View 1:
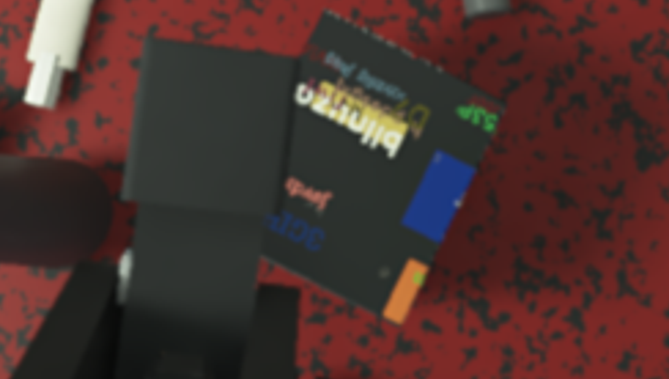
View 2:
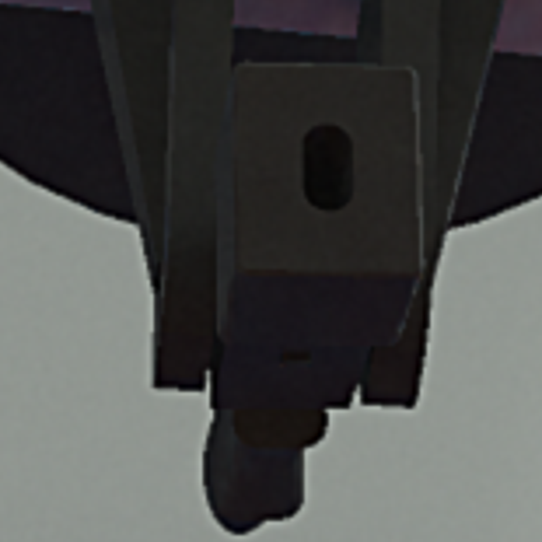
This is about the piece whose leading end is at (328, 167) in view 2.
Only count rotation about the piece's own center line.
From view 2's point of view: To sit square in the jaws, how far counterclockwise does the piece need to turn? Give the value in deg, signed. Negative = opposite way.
-4.6
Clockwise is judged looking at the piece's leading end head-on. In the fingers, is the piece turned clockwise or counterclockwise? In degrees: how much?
4.6° counterclockwise
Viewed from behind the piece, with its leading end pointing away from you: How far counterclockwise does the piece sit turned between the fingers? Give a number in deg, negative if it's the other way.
-4.6
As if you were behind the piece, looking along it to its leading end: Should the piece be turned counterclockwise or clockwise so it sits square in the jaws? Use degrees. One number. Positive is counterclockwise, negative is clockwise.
4.6
